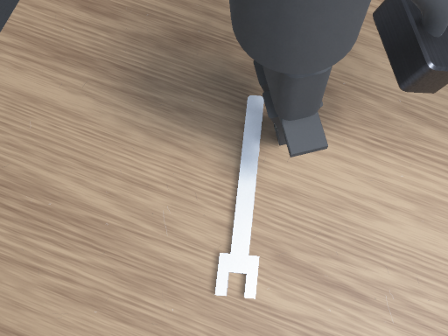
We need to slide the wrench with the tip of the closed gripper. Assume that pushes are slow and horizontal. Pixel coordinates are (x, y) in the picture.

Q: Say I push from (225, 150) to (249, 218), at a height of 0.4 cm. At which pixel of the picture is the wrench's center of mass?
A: (245, 201)

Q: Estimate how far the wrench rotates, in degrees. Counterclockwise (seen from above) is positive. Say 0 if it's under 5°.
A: 0
